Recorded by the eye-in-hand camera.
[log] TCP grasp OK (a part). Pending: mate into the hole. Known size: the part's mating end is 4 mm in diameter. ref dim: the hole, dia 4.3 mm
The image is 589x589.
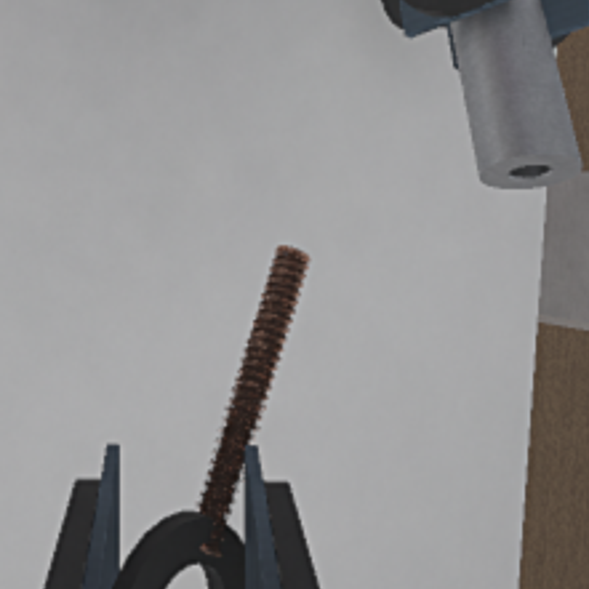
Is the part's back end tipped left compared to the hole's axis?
yes

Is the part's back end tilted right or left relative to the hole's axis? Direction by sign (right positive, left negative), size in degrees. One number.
-21

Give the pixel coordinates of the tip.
[294, 252]

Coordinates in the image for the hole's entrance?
[529, 172]

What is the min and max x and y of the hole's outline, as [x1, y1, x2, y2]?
[509, 165, 550, 179]

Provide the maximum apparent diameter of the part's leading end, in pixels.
37

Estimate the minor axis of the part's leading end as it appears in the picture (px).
9

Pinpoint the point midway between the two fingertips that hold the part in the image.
[181, 537]

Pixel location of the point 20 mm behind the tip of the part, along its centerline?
[233, 447]

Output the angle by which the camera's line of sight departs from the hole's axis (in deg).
70

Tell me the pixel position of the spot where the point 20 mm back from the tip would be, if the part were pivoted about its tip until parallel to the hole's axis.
[308, 462]

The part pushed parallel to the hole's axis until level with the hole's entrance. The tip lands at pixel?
[289, 176]
